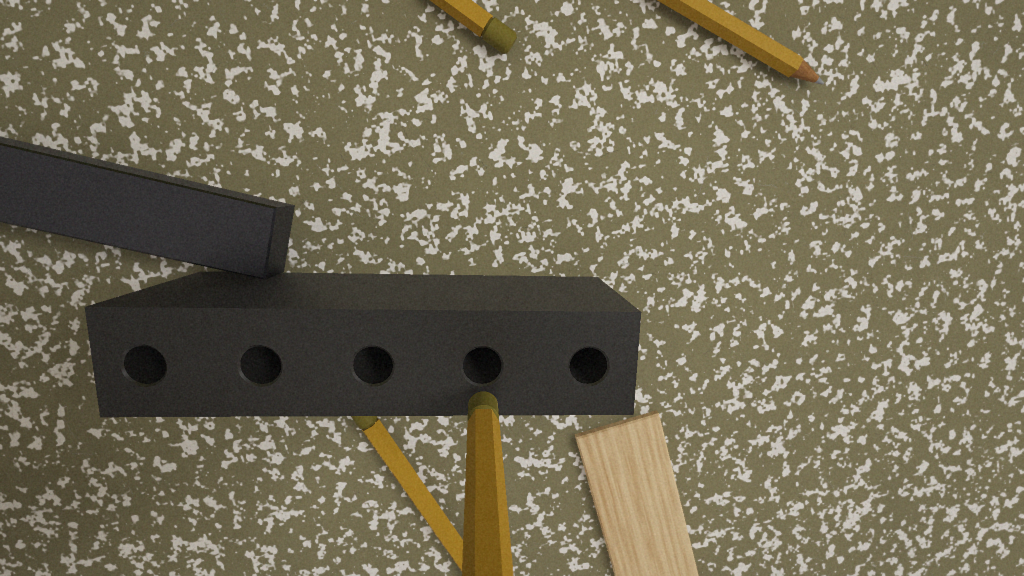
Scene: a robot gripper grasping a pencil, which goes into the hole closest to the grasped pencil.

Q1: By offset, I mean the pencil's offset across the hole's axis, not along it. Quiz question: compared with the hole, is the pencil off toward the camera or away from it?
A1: Away from it
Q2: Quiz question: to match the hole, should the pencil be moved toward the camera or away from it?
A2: Toward it
